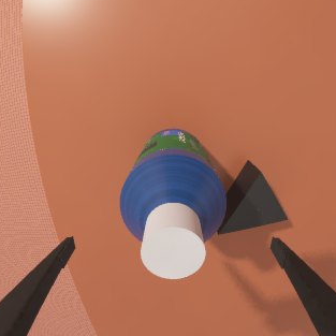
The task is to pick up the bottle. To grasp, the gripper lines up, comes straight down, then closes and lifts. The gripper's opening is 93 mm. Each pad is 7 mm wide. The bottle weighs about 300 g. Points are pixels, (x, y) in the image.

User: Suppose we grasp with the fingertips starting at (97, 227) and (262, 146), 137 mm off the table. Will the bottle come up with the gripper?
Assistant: No.
